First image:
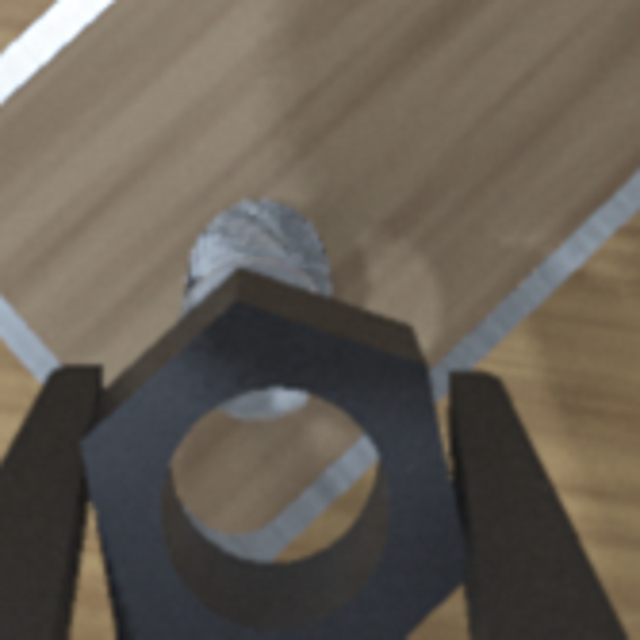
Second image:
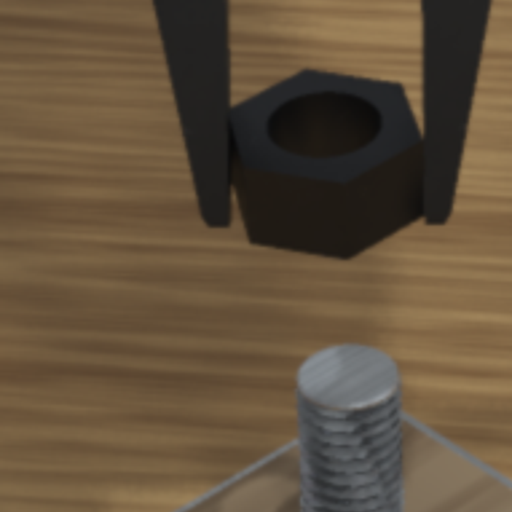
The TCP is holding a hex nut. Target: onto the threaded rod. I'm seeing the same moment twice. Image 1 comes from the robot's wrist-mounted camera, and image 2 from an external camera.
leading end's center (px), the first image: (274, 452)
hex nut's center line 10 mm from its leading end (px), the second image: (324, 125)
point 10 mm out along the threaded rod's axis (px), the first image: (252, 380)
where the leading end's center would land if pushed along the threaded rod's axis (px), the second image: (334, 371)
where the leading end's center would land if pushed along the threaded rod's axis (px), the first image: (276, 346)
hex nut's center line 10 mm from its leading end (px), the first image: (275, 508)
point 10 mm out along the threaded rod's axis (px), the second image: (345, 300)
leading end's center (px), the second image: (328, 202)
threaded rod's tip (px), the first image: (255, 339)

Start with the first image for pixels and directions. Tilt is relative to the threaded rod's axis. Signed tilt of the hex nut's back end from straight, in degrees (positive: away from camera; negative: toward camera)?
-2.4°
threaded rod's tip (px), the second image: (348, 374)

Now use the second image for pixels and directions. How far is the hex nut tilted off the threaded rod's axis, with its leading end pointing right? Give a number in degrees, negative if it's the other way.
0.9
